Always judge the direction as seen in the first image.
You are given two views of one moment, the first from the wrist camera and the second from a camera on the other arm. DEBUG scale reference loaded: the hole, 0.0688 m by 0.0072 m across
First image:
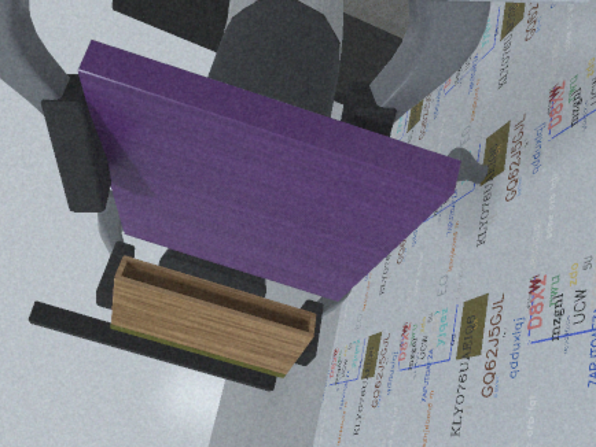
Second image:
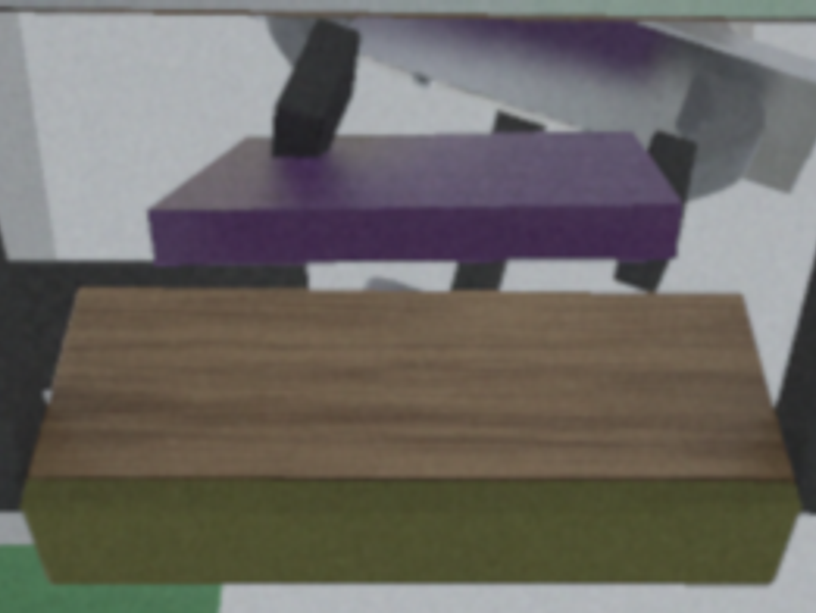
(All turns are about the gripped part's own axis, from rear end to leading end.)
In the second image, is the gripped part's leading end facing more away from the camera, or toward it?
Toward
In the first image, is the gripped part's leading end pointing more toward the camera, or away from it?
Away
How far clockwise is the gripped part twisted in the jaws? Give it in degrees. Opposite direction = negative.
17
